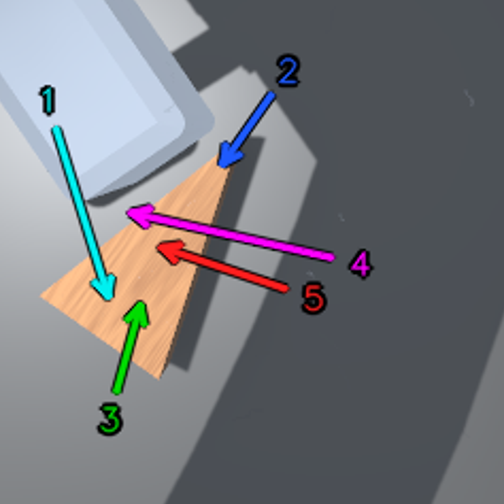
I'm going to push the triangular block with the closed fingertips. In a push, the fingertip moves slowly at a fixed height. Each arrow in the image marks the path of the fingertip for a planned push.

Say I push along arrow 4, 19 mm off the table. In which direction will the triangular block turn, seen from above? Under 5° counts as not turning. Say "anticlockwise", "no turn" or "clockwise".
anticlockwise
